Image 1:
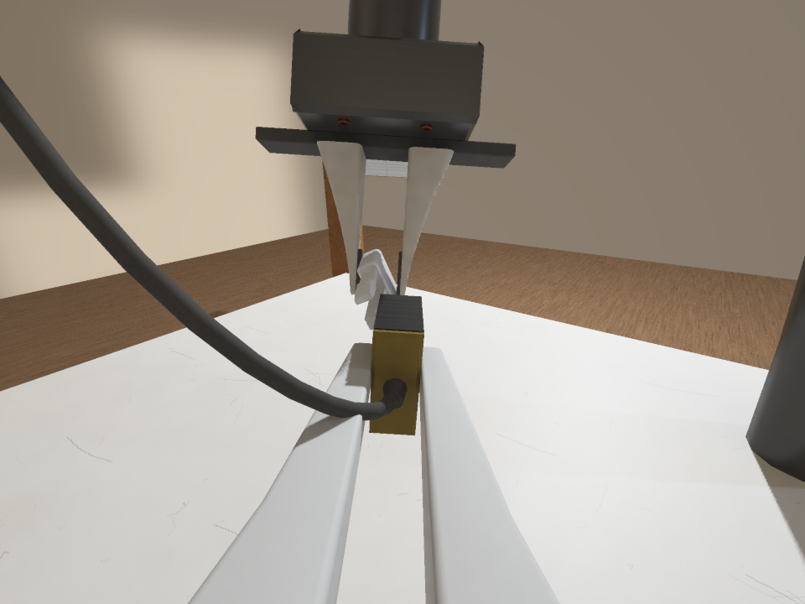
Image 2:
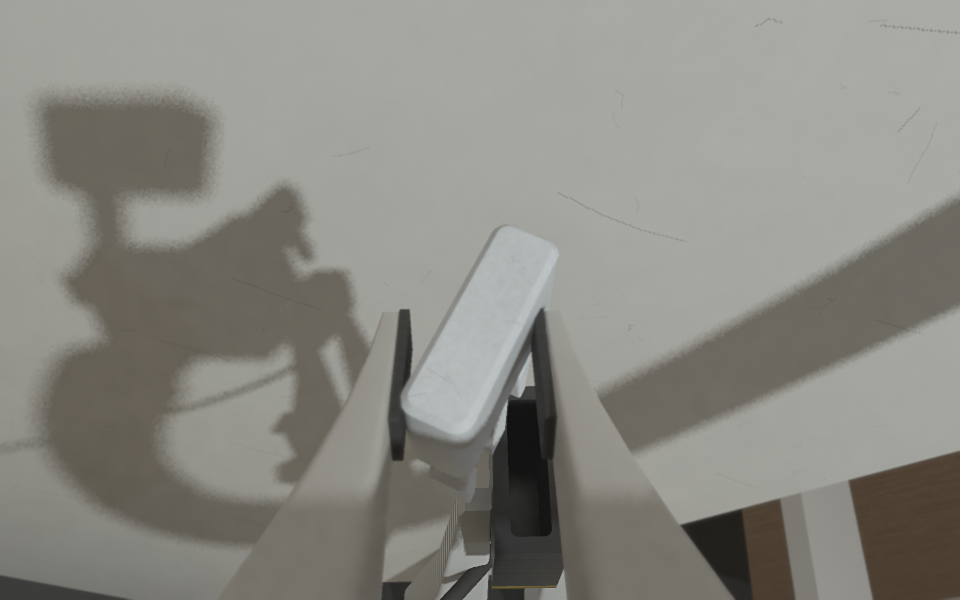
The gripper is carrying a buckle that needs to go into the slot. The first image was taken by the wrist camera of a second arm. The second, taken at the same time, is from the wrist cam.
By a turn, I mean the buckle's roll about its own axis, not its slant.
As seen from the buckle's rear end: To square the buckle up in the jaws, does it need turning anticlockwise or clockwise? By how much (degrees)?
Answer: 26.1° anticlockwise
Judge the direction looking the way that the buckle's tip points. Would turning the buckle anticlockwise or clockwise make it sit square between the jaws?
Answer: Anticlockwise
